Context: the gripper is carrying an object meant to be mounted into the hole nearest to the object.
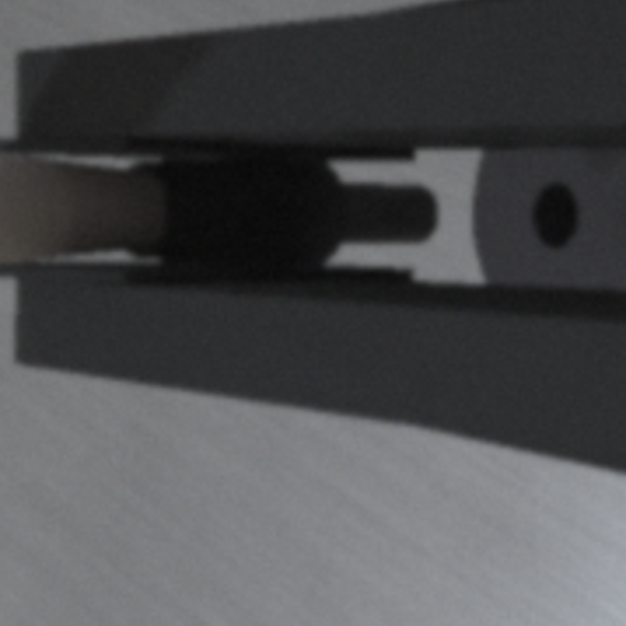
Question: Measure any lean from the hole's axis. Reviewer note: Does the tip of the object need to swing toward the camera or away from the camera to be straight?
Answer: The tip needs to swing 5° toward the camera.
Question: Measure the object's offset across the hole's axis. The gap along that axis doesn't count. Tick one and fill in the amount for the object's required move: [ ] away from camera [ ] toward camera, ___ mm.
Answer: Toward camera, 1.6 mm
